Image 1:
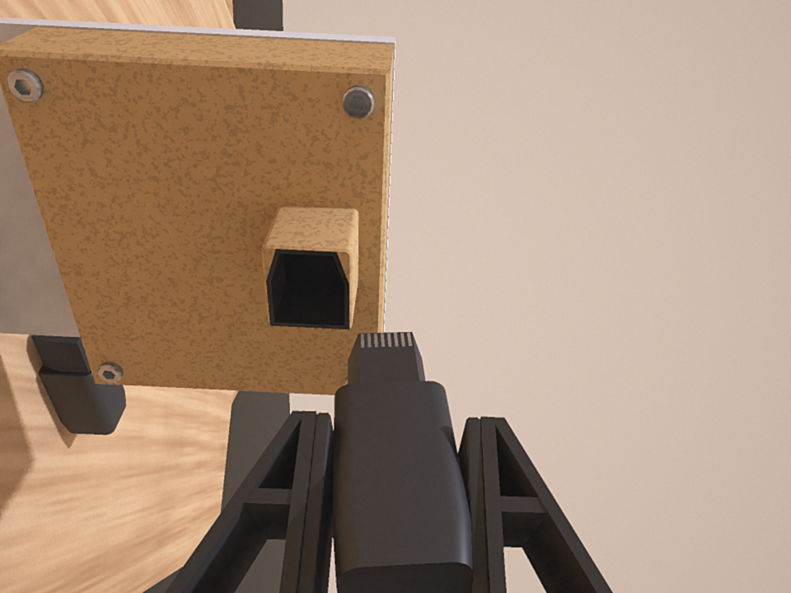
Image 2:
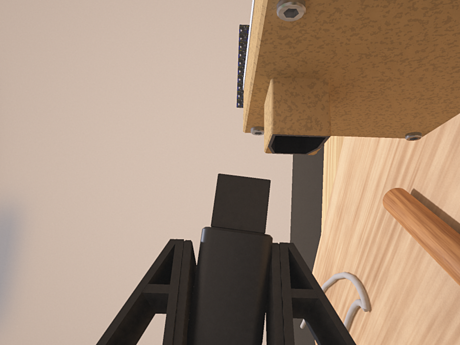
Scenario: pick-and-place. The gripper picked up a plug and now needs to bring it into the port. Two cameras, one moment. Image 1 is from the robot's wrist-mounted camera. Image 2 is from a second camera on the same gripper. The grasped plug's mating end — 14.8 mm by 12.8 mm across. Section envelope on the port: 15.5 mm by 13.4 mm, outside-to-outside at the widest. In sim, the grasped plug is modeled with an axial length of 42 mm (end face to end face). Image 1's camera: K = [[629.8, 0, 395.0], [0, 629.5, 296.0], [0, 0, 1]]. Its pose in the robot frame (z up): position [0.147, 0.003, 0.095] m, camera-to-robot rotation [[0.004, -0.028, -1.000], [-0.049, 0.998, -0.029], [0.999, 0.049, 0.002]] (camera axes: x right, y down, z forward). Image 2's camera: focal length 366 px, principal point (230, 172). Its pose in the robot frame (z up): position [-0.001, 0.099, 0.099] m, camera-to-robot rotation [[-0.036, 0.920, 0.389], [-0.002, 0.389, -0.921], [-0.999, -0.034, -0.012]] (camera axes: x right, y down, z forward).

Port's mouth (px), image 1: (308, 290)
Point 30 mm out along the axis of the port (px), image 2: (296, 253)
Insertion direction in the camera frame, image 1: [0.03, -0.58, 0.82]
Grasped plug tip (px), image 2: (243, 182)
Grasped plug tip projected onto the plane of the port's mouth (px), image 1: (387, 320)
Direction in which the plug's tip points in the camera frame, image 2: [0.13, -0.96, 0.24]
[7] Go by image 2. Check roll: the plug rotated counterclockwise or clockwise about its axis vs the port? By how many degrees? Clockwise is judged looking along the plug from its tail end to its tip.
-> Counterclockwise, 1 degree
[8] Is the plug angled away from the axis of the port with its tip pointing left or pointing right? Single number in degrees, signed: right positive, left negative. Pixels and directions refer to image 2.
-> 6
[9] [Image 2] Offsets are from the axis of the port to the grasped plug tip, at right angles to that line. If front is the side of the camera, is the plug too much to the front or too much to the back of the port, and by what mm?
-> Too much to the front, 7.8 mm.
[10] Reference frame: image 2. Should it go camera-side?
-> No.
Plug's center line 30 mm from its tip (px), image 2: (228, 304)
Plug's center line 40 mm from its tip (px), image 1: (403, 585)
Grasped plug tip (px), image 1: (384, 365)
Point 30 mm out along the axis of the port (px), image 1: (279, 408)
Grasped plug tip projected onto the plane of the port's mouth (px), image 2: (244, 136)
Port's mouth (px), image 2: (295, 145)
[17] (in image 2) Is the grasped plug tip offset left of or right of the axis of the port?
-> Left
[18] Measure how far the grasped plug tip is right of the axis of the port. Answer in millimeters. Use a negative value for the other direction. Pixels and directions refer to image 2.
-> -13.9
